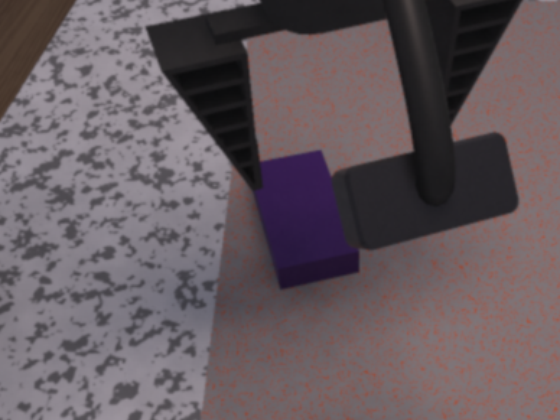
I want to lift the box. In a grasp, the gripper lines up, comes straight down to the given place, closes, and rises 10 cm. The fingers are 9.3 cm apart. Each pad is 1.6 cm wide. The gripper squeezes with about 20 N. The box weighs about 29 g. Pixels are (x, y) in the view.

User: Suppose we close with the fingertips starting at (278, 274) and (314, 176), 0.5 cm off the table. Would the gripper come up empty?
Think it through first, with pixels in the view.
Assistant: Way in: a finger hits the box at (287, 261).
Answer: Yes
